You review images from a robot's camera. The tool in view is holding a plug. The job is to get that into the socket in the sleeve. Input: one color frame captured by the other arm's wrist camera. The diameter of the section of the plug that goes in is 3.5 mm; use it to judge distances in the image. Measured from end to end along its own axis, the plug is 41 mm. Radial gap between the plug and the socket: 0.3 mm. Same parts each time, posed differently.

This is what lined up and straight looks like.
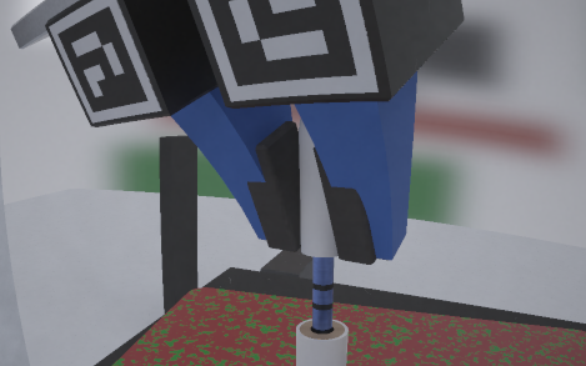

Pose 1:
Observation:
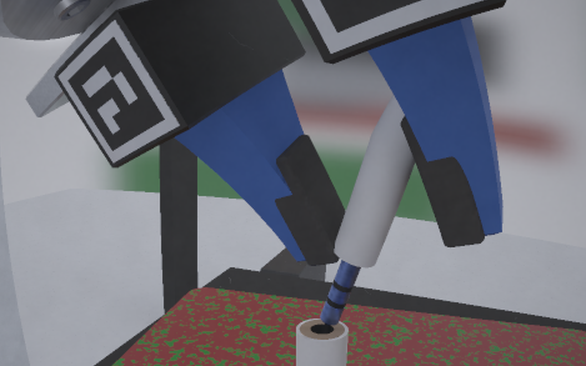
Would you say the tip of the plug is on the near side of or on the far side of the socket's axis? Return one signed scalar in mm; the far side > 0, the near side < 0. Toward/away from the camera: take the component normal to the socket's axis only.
2

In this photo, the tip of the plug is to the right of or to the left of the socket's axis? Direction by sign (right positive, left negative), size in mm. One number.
1

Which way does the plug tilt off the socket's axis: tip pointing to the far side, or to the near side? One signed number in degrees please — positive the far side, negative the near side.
11

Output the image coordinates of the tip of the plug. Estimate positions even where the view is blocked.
x=328, y=321

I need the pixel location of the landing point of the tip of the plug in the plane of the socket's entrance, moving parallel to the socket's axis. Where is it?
x=328, y=324

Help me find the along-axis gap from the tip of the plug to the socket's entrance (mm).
1

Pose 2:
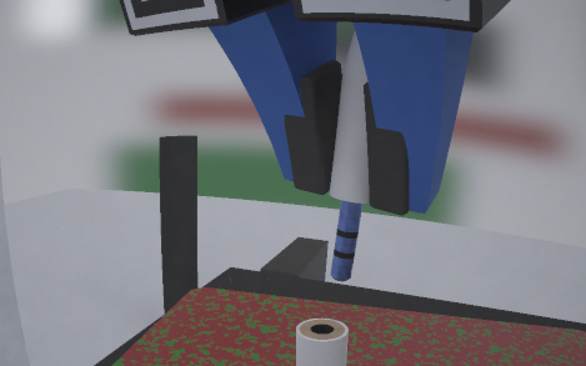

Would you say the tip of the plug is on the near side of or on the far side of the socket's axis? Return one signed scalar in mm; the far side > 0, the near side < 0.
1

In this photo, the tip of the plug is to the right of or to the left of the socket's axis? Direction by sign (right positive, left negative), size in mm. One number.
3

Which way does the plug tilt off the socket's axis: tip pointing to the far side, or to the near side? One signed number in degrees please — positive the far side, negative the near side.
3

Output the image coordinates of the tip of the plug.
x=340, y=278

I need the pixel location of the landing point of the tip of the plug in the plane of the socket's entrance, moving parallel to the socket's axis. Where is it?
x=338, y=327

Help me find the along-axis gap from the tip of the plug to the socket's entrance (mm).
9

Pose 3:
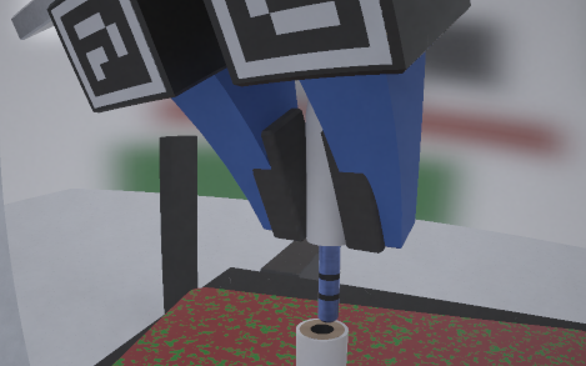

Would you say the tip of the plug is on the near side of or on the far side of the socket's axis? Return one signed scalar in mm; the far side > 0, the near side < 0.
-1

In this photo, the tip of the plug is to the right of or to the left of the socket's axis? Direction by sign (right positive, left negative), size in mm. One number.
1

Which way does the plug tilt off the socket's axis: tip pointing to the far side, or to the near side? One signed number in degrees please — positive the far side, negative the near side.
0

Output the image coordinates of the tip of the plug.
x=327, y=319

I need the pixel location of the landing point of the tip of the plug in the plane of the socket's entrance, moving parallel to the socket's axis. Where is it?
x=327, y=331

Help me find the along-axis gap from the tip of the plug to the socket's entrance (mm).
2

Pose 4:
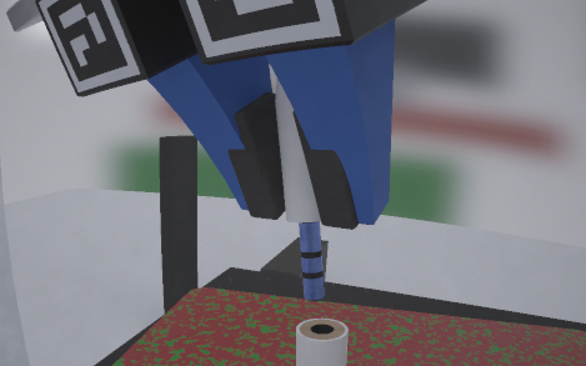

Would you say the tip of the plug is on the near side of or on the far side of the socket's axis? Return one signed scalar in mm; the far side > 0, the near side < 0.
1

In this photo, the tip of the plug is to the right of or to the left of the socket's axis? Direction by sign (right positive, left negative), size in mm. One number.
-1

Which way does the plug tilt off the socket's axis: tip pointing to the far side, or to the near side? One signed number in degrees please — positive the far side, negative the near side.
-3

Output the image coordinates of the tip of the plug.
x=314, y=299

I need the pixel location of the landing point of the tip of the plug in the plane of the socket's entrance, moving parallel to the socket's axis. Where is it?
x=314, y=326

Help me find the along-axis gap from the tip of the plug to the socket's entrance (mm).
5

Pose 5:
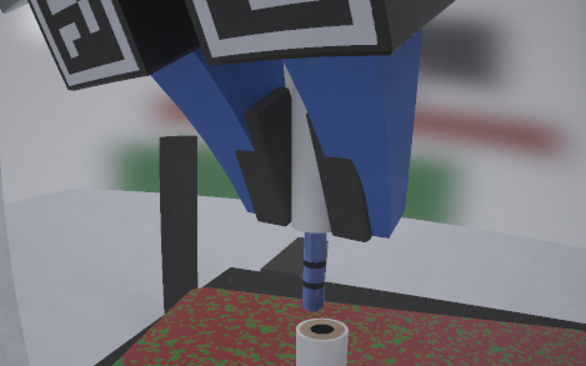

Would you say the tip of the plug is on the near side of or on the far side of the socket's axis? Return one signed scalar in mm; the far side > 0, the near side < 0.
-3

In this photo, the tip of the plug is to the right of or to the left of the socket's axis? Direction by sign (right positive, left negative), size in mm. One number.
-2

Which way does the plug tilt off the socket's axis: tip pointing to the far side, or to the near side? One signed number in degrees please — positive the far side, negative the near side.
3

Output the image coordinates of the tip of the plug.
x=312, y=308

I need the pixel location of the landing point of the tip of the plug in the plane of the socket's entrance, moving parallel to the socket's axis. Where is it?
x=312, y=336

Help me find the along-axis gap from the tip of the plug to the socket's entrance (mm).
5

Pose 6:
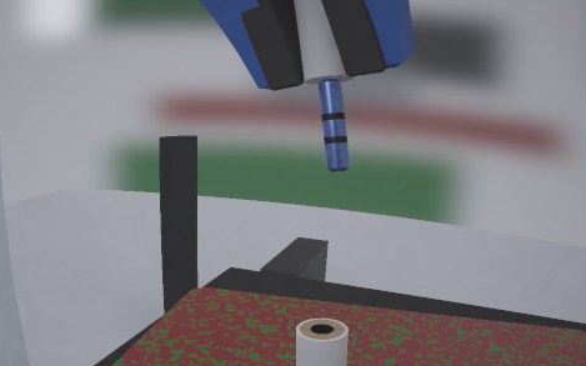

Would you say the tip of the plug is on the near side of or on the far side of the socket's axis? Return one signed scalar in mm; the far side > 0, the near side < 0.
-2

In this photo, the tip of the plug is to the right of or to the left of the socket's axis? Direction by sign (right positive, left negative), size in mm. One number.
2

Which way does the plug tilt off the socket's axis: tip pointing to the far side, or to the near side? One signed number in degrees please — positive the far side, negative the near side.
-3

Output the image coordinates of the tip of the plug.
x=338, y=170

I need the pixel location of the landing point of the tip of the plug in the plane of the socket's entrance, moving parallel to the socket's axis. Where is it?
x=335, y=335

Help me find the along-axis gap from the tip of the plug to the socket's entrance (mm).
27

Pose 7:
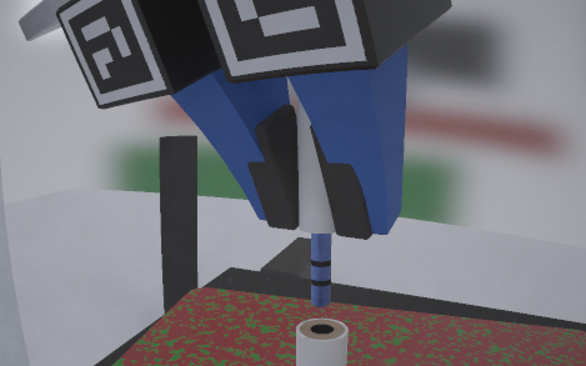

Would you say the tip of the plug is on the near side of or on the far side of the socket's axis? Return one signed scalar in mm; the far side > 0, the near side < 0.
3

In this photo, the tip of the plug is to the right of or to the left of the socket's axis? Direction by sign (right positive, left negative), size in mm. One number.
0

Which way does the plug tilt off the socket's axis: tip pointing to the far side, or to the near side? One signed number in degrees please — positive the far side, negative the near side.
0

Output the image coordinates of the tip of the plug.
x=320, y=305

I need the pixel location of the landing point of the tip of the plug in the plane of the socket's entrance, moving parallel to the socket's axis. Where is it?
x=320, y=320

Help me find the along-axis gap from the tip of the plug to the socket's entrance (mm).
3
